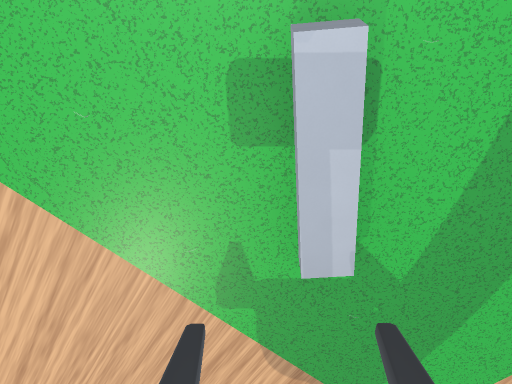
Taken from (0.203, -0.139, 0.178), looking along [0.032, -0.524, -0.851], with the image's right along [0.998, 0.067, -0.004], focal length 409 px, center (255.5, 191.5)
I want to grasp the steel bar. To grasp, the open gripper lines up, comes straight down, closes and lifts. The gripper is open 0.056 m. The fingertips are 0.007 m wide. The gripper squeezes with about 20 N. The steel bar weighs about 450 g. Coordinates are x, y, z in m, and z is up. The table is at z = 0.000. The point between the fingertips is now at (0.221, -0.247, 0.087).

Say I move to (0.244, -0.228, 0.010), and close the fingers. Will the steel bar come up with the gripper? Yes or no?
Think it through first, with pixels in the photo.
Open fingertips: (272, 169) and (392, 168)
Their height above the table: 0.010 m
Way in: clear.
The fingers overlap it by 0.007 m from their tips.
Width at the pads: 0.028 m
Once gripped, the pads press on it head-on.
Weight: about 450 g
Center of mass: (326, 166), 0.001 m horizontally from the middle of where it's gripped
The pads can hold that.
Answer: Yes
